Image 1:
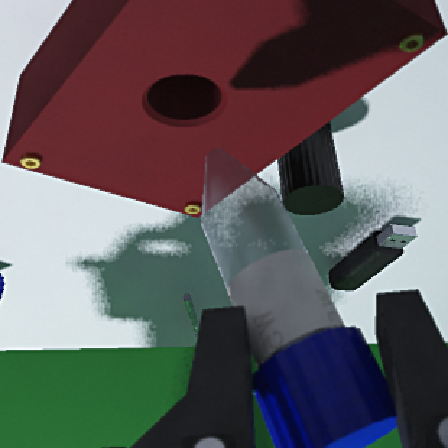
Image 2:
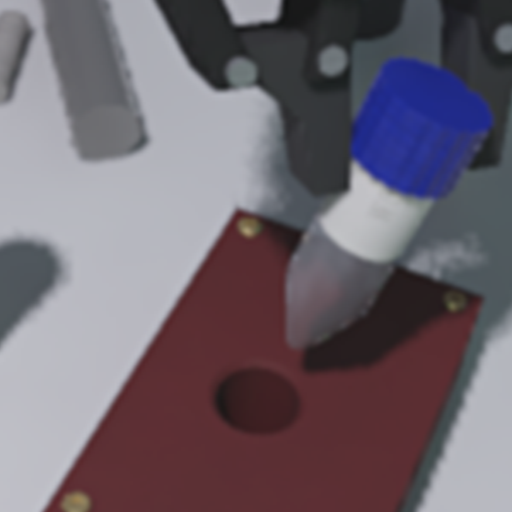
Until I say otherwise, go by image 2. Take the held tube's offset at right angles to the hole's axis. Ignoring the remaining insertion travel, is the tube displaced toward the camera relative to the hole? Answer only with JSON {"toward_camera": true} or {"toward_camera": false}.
{"toward_camera": false}
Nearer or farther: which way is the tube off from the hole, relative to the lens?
Farther
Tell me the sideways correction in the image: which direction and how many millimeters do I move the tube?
Left, 5.8 mm
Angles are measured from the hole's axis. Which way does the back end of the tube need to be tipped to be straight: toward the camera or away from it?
The back end needs to be tipped toward the camera.
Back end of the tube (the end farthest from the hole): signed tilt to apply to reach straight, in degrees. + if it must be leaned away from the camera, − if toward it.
-9°
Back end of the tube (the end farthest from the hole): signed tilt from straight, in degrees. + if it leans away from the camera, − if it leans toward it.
9°
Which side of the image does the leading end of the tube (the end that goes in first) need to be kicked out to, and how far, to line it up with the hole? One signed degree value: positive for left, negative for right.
-16°
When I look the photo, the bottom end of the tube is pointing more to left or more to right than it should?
left
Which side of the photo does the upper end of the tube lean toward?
The right.
